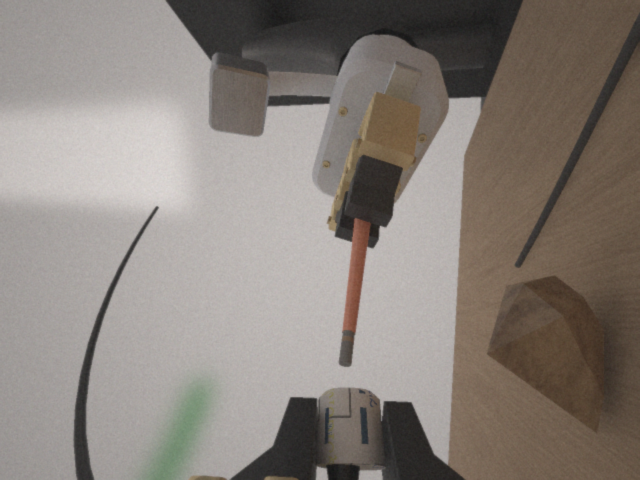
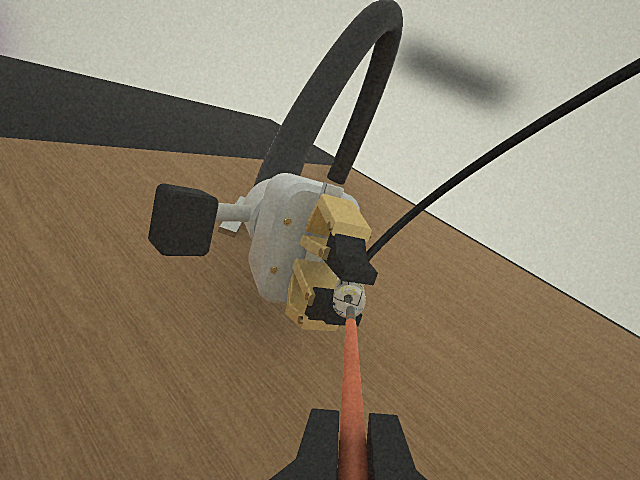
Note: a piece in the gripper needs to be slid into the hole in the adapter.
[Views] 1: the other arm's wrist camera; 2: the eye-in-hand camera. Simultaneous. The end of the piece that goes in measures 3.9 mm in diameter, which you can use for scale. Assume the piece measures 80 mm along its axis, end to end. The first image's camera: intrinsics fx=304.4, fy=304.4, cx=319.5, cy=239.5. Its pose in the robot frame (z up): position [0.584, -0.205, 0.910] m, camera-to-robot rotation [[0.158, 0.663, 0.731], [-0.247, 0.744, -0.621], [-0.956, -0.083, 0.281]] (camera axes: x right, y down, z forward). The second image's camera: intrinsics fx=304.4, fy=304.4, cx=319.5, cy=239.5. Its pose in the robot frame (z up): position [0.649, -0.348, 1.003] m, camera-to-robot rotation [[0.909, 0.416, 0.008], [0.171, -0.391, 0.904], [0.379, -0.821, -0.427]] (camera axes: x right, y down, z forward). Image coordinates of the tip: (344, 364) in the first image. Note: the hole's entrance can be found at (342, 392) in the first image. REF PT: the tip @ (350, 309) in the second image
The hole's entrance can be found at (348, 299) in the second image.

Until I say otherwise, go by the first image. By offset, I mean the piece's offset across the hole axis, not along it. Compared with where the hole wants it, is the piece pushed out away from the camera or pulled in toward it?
Pushed out
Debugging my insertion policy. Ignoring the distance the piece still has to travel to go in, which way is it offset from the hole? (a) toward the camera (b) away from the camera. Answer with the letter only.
b
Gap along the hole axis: 8.2 mm
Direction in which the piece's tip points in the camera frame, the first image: [-0.18, 0.71, -0.68]
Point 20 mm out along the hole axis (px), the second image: (348, 318)
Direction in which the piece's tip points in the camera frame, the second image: [0.09, -0.35, 0.93]
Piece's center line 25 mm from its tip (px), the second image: (351, 347)
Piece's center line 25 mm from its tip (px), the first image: (353, 294)
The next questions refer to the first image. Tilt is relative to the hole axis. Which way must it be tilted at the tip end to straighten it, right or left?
right
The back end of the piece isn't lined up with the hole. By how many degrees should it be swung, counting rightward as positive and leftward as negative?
-8°
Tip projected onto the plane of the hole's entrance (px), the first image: (345, 394)
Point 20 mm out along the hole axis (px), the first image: (341, 325)
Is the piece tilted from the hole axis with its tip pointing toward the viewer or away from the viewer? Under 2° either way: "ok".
Toward
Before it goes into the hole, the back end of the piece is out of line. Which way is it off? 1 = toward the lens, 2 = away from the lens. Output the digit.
2
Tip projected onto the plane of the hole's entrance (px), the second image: (350, 301)
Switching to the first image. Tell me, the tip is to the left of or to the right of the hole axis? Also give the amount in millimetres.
0.9 mm right
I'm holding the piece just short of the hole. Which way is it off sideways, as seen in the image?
Right.
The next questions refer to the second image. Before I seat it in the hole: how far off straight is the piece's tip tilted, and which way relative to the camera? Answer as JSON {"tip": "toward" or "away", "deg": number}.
{"tip": "toward", "deg": 9}
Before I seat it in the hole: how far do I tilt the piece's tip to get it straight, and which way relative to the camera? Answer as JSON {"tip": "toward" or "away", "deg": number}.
{"tip": "away", "deg": 9}
